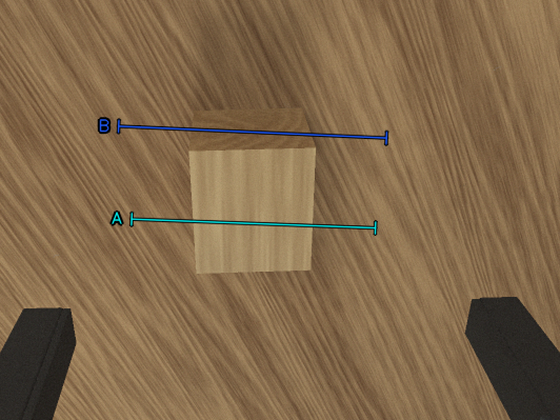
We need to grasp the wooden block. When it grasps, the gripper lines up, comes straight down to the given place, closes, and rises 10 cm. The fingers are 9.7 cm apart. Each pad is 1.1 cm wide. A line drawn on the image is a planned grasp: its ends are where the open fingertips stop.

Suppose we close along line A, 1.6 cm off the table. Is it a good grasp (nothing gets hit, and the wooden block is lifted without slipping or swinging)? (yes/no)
yes
